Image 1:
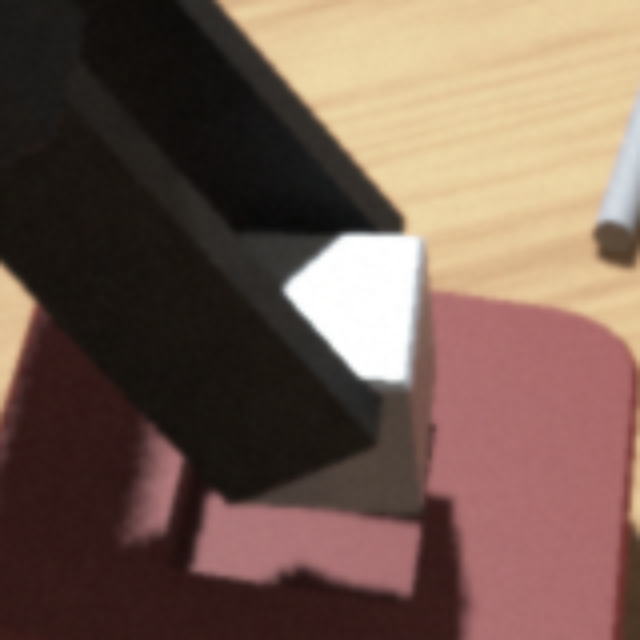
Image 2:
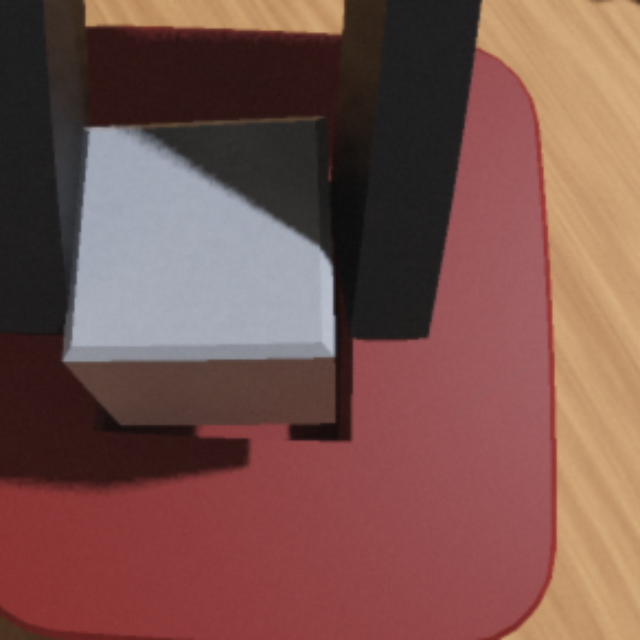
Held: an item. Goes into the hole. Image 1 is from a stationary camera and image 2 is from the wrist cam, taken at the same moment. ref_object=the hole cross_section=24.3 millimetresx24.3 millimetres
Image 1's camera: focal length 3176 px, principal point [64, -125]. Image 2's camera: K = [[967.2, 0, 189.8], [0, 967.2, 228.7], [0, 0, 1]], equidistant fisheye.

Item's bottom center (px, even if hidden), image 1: [336, 438]
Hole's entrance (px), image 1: [300, 493]
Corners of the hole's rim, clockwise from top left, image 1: [198, 389], [436, 425], [409, 605], [157, 565]
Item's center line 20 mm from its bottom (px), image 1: [319, 304]
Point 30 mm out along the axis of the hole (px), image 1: [316, 267]
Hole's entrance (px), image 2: [227, 311]
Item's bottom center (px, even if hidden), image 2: [229, 325]
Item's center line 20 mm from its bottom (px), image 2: [198, 230]
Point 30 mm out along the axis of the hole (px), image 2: [237, 210]
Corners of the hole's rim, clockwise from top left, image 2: [111, 188], [353, 198], [351, 441], [93, 431]
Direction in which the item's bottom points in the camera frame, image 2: [0.15, 0.42, 0.90]
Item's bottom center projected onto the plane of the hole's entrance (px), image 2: [227, 343]
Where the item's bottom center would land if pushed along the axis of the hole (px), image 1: [331, 497]
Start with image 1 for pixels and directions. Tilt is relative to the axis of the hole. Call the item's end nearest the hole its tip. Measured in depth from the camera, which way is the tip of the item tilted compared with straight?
Away from the camera
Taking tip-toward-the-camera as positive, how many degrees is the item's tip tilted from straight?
-7.3 degrees
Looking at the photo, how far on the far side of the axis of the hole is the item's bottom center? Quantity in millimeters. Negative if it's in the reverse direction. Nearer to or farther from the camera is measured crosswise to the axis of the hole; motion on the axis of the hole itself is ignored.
-0.1
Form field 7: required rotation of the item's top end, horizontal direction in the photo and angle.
Right, 7.4°
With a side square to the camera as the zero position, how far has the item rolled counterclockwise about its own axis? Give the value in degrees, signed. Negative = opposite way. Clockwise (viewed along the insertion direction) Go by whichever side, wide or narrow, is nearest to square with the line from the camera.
-11.5
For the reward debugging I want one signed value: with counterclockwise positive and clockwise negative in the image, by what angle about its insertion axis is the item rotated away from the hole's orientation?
1.6°
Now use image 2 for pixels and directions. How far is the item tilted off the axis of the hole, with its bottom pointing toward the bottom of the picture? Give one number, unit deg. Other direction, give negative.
+7.1
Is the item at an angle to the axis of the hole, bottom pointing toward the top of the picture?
No
